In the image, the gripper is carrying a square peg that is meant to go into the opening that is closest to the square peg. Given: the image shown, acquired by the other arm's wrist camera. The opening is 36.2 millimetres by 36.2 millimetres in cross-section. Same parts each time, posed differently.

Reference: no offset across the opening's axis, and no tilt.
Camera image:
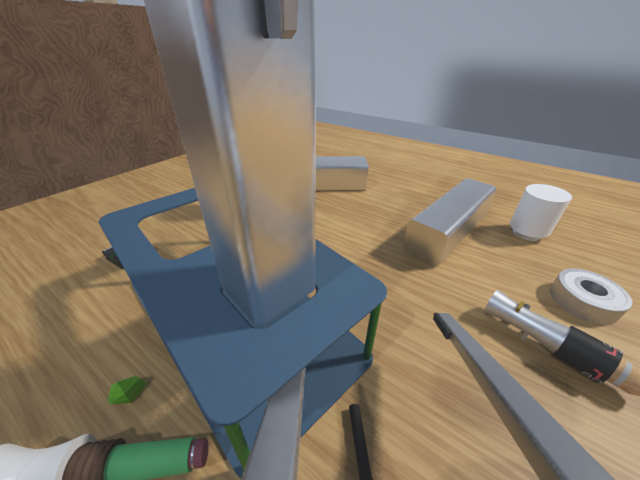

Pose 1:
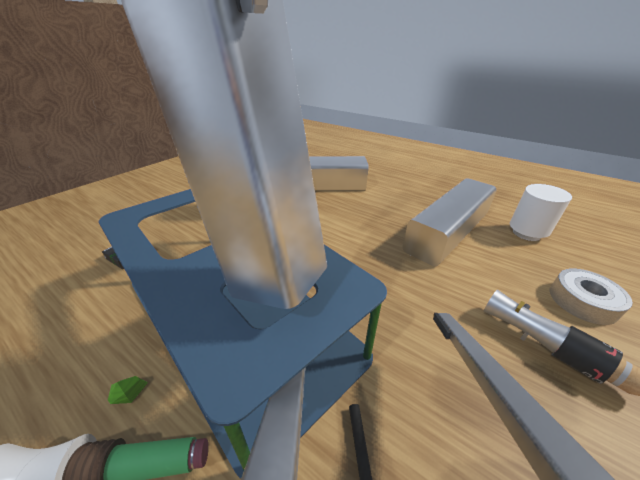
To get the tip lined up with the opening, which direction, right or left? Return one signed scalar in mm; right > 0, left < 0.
-6
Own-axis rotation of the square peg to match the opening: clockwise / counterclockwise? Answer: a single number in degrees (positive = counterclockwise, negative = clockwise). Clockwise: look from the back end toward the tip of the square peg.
-21.9
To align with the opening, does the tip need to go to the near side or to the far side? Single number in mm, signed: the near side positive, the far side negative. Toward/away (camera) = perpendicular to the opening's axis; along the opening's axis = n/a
-6
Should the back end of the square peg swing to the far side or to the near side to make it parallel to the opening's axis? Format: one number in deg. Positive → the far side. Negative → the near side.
-11.0
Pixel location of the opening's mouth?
[269, 288]
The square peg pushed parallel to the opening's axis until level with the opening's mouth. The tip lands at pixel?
[282, 295]

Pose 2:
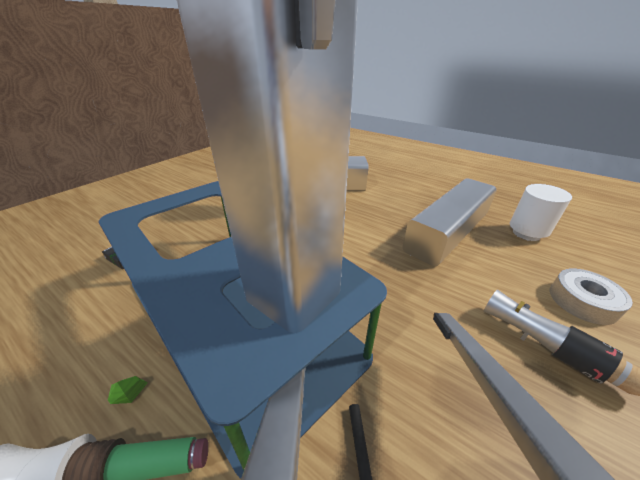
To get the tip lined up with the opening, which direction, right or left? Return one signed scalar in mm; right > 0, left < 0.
-11
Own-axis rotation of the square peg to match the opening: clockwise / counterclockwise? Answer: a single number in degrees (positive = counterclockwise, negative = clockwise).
-8.5
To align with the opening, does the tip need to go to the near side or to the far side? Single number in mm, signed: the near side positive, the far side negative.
-5
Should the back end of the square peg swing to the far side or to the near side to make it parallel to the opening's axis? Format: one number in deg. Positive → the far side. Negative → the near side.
0.5
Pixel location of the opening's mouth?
[269, 288]
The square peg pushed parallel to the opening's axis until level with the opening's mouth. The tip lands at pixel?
[293, 293]

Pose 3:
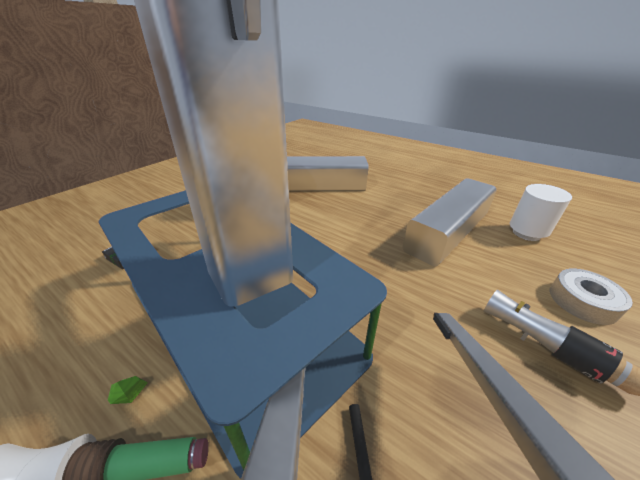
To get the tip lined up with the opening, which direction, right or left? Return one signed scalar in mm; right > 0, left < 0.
8
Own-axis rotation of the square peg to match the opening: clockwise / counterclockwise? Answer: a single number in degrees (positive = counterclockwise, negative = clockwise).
9.1
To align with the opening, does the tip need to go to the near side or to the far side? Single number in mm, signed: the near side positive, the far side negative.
12
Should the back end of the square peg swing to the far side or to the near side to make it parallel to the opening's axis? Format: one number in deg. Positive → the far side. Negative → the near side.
-1.7
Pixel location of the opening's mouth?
[269, 288]
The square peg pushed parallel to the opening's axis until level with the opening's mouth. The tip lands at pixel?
[250, 275]

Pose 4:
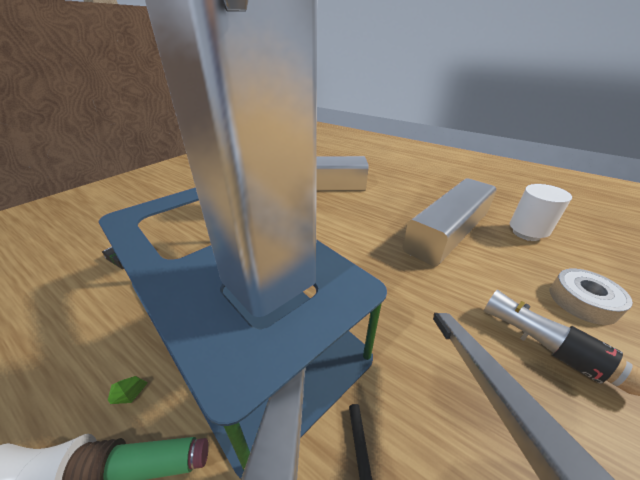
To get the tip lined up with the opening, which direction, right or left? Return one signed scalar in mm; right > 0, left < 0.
0
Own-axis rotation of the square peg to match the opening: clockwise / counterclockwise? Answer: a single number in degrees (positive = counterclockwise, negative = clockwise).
0.0
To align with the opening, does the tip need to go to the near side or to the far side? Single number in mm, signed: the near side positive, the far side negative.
0
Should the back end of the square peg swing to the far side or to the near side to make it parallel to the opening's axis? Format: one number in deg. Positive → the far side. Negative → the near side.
0.3
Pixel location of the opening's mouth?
[269, 288]
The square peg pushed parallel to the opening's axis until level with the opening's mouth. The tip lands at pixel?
[269, 288]

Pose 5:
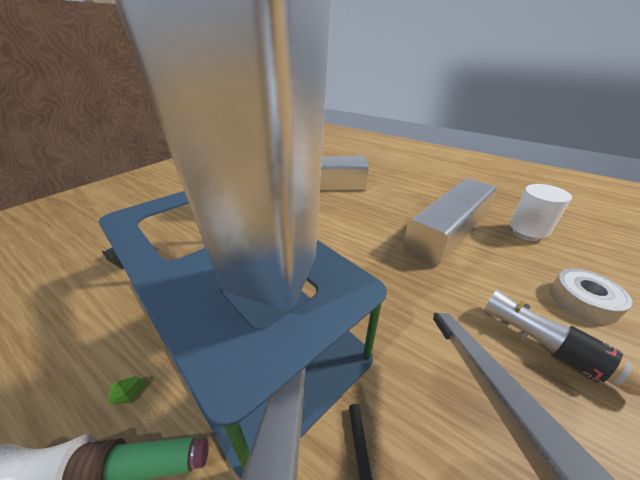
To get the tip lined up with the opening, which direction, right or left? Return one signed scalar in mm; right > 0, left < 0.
-2
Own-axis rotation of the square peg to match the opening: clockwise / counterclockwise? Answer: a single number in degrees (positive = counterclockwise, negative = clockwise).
-30.2
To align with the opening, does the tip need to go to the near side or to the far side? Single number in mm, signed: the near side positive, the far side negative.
-2
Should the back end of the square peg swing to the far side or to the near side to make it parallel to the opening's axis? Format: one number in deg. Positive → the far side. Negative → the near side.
11.0
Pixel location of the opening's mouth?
[269, 288]
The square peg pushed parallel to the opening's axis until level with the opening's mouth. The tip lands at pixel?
[273, 291]

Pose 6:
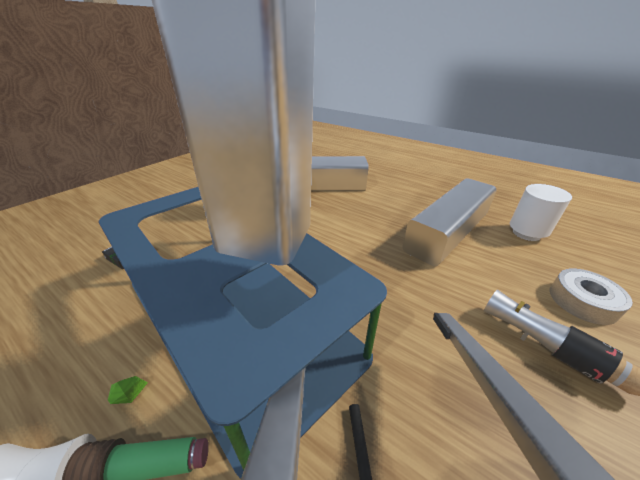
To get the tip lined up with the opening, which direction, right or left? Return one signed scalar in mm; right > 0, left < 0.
-1
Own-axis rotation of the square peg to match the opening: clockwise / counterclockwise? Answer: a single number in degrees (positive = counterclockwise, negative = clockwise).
-32.8
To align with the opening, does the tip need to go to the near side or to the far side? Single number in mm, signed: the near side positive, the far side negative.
7
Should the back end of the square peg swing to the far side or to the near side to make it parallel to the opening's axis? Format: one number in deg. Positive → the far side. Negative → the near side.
2.8
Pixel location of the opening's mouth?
[269, 288]
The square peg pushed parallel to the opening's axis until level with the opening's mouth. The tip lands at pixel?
[270, 277]

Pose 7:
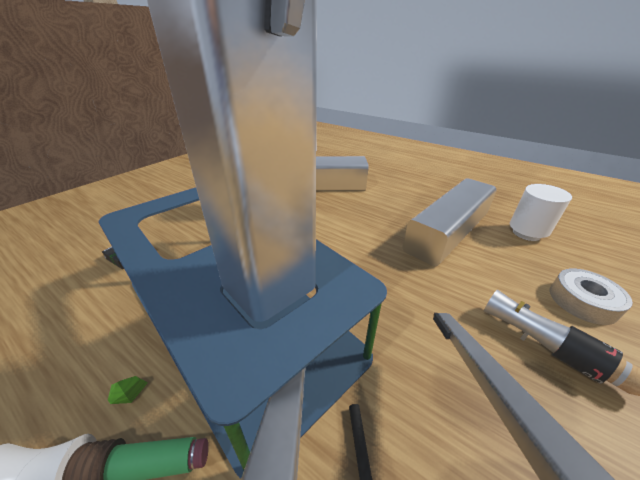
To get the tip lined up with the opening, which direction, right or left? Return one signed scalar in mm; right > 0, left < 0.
0
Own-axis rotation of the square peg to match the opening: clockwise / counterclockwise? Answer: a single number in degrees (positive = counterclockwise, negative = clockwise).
0.0
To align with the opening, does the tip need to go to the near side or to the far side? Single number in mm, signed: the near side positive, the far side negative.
0
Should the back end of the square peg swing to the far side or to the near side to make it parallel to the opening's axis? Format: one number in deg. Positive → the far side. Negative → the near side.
-0.2
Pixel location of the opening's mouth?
[269, 288]
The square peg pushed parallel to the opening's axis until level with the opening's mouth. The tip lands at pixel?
[269, 287]
